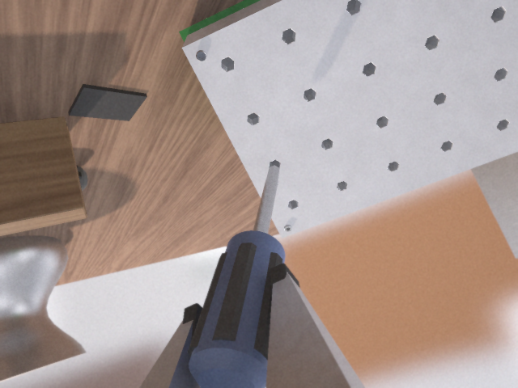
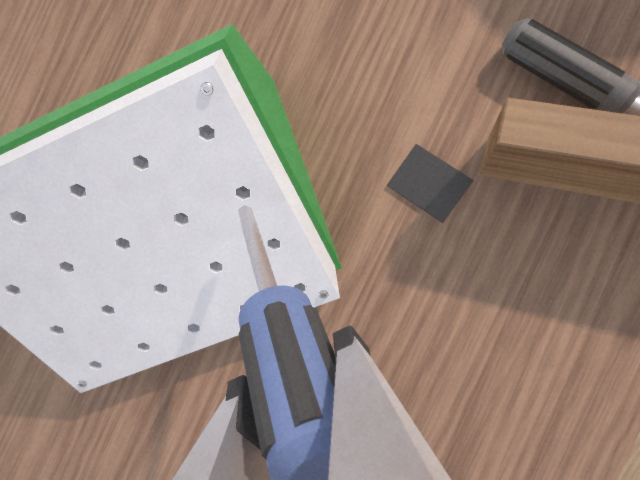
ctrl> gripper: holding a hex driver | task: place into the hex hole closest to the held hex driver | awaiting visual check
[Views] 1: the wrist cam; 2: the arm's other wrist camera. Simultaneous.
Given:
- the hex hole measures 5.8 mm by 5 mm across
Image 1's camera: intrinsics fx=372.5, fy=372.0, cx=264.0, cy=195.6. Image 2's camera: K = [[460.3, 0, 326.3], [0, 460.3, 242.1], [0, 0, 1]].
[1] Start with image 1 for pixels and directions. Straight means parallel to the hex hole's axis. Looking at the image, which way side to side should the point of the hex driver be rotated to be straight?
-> Left
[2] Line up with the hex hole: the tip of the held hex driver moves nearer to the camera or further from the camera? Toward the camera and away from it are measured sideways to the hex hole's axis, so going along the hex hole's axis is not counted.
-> further
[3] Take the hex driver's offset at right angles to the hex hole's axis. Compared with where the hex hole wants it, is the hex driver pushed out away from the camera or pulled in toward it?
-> Pulled in
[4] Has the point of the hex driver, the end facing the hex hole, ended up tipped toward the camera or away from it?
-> Away from it
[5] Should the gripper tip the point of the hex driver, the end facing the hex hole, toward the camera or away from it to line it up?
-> Toward the camera
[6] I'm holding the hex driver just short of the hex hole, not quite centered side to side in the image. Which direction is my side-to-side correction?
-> Rightward.
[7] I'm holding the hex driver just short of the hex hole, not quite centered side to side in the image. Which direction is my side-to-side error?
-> Leftward.
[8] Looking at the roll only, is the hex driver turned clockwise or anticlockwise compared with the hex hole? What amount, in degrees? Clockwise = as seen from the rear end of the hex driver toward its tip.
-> anticlockwise, 6.9°
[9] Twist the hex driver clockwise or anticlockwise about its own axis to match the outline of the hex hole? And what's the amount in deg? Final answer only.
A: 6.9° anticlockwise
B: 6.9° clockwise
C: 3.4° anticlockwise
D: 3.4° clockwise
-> B
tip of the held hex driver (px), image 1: [274, 170]
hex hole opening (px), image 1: [274, 165]
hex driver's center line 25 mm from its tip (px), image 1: [267, 201]
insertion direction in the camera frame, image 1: [-0.08, -0.56, 0.82]
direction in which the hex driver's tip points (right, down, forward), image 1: [0.13, -0.55, 0.82]
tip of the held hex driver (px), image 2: [245, 211]
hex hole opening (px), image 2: [243, 193]
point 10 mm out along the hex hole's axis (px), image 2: [240, 206]
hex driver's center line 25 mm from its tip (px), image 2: [256, 250]
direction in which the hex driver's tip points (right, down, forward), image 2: [-0.29, -0.55, 0.79]
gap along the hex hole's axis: 8.8 mm
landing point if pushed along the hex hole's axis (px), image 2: [246, 199]
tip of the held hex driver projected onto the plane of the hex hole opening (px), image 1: [272, 160]
